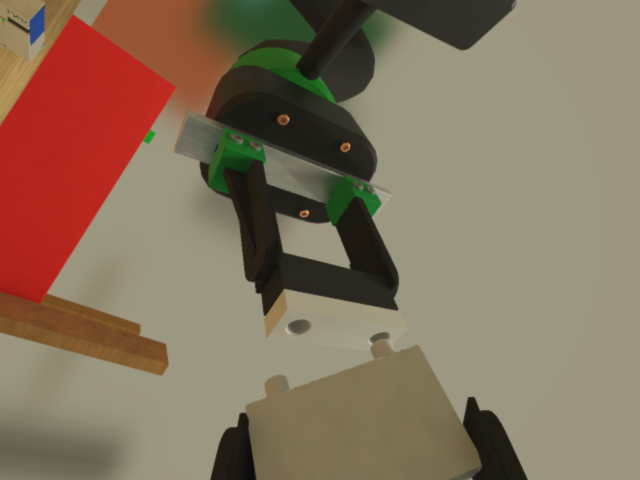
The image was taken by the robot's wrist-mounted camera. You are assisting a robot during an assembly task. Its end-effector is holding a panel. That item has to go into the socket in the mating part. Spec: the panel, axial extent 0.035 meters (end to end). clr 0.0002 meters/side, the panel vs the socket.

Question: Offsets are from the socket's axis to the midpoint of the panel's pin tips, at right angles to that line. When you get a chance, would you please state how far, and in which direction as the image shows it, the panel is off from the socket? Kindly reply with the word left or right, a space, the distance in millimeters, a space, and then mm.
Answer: left 5.8 mm

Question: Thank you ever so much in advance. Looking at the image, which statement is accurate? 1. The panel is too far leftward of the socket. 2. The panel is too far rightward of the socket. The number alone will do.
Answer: 1

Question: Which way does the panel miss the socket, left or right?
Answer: left

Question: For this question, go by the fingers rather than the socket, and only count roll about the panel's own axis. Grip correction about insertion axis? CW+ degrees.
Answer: -1.9°

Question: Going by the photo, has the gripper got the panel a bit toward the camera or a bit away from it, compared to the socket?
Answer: A bit toward the camera, 5.6 mm.

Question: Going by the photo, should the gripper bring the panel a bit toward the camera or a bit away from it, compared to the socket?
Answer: A bit away from the camera, 5.6 mm.

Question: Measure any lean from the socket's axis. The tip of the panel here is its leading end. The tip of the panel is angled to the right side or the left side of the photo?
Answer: It is angled to the left side.

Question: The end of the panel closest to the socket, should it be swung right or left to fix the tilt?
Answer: It should be swung right.

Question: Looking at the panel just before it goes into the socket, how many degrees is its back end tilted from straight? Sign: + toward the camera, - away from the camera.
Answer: -4.1°

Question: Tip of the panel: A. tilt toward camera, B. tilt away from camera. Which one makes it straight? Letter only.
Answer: B

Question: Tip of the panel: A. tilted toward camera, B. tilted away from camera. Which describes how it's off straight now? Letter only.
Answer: A

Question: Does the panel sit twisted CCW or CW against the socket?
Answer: It sits twisted 34.9° CCW.

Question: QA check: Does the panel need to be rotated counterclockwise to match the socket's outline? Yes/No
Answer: No
